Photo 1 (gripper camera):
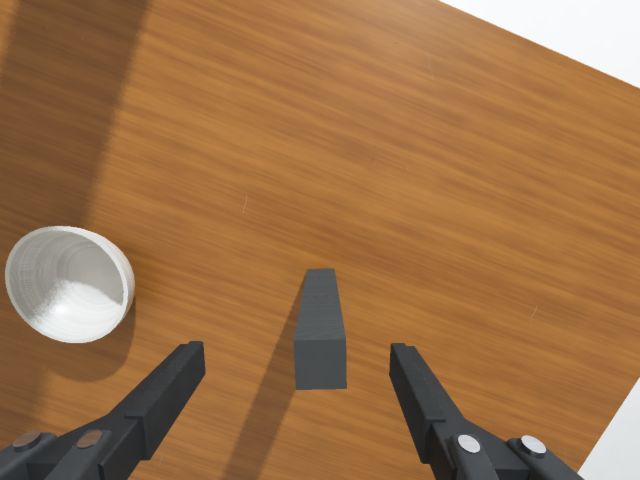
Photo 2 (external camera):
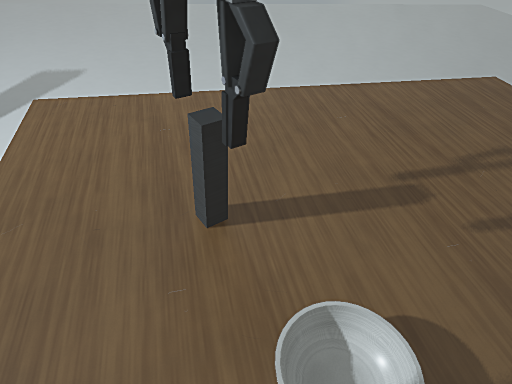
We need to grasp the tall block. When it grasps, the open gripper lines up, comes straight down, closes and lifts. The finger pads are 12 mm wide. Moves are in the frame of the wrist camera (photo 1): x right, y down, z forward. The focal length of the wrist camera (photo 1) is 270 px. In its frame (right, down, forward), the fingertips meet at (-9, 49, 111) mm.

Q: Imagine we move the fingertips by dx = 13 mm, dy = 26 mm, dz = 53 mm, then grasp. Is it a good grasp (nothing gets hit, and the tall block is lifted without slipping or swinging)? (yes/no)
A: no
